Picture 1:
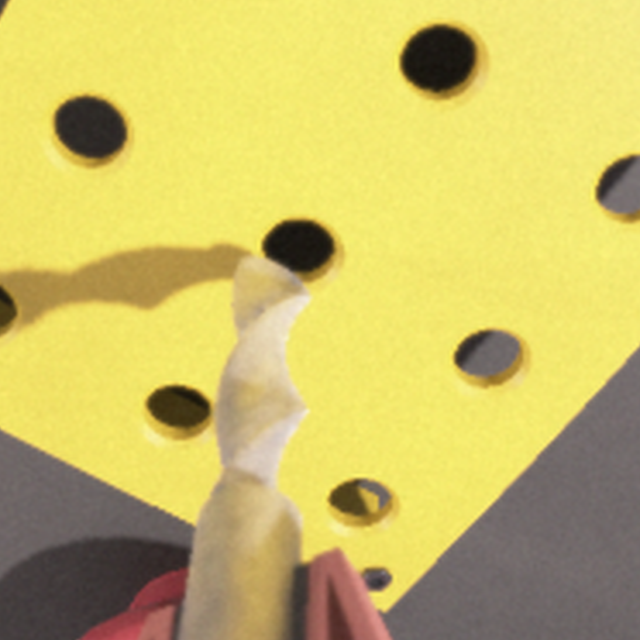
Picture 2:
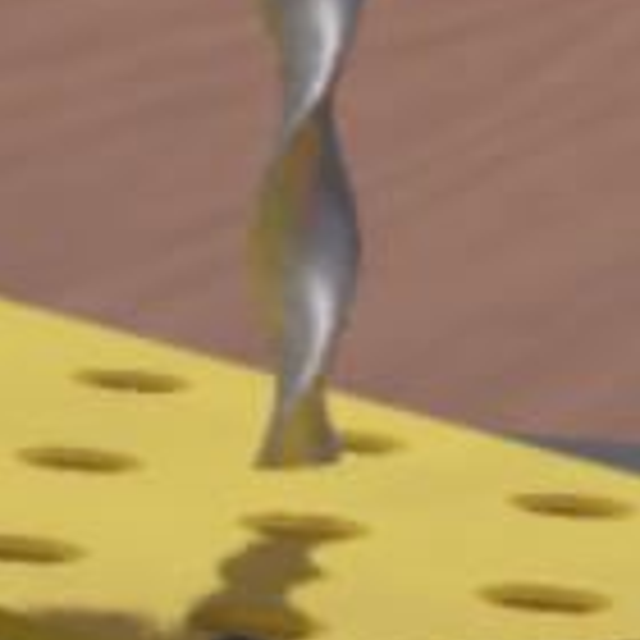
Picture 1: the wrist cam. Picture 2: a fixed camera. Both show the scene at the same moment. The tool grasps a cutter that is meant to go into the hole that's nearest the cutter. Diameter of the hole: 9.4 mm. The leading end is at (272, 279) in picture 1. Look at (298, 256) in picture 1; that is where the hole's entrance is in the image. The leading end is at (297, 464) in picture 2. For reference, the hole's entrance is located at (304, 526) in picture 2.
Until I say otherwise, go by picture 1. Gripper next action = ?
Swing the cutter's back end 2.6 deg away from the camera, pivoting on its leading end. Move the cutter 3.0 mm right. Then push it straight in.

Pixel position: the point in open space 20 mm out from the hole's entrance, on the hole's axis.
(298, 348)

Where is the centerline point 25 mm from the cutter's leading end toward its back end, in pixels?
(261, 397)

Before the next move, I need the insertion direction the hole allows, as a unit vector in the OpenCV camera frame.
[-0.01, -0.46, 0.89]

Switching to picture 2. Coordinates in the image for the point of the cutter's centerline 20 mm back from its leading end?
(304, 218)

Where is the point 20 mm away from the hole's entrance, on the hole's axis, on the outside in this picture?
(323, 283)

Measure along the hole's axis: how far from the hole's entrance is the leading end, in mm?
5.6 mm

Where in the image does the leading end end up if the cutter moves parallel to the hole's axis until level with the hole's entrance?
(292, 532)

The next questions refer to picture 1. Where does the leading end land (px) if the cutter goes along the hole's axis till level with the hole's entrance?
(273, 255)

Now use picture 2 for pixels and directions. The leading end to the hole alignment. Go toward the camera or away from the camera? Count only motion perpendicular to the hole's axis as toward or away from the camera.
Away

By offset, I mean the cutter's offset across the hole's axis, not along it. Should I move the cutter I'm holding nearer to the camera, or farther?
I should move it farther.
